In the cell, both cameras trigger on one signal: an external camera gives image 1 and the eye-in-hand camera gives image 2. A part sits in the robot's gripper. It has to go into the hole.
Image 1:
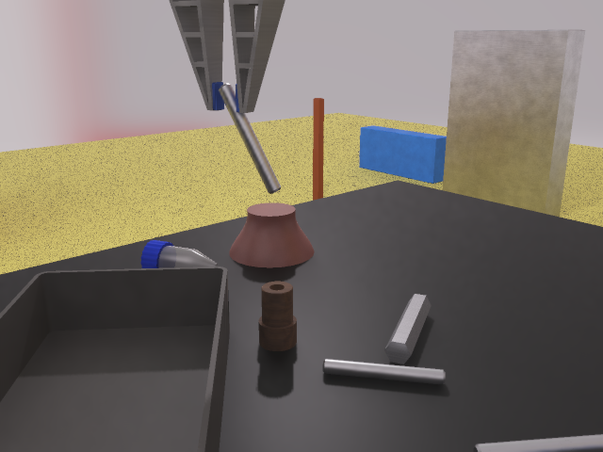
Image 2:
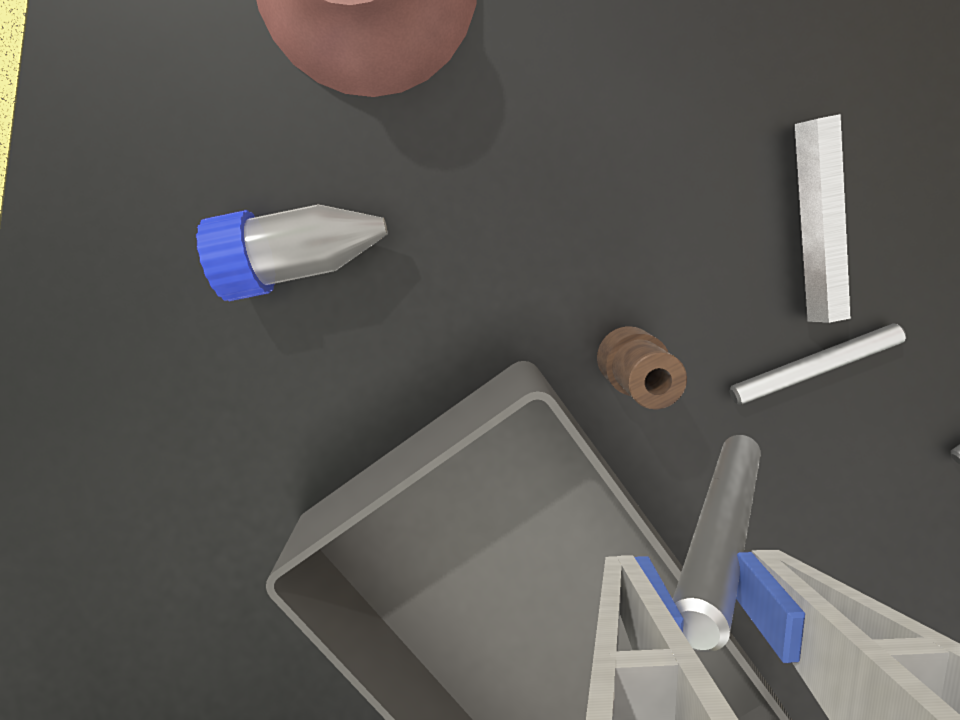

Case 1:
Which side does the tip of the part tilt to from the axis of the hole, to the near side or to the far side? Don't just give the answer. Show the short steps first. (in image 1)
If it were straight, the part would be seen about 75° from end-on
It's seen about 91° from end-on
Its back end leans 91 - 75 = 16° to the far side, so its tip points to the near side
=> Near side

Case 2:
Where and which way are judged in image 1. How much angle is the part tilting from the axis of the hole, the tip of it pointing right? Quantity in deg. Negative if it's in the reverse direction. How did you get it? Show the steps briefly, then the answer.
Tip at (275, 191)
50 mm back along its center line: (235, 109)
If it were straight, that would be at (274, 99)
The difference has a component of 39.8 px left
At about 1.87 px/mm, that's 39.8 / 1.87 = 21.3 mm
Its back end leans asin(21.3 / 50) = 25° that way, so its tip points right
=> +25
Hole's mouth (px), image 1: (277, 287)
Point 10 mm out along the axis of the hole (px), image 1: (276, 271)
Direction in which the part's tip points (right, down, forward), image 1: [0.44, 0.90, 0.05]
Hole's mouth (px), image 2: (658, 381)
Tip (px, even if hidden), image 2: (741, 449)
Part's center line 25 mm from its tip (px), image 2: (729, 498)
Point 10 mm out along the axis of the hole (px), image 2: (669, 390)
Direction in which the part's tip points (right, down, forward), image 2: [0.46, -0.24, 0.85]
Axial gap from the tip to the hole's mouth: 57.2 mm
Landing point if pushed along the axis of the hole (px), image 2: (658, 381)
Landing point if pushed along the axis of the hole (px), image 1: (277, 287)

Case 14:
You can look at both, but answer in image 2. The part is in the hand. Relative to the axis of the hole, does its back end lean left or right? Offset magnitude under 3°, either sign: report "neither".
Left

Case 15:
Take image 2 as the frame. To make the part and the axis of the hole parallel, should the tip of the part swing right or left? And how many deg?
30° left

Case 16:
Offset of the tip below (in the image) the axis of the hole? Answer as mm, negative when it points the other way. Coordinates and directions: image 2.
0.0
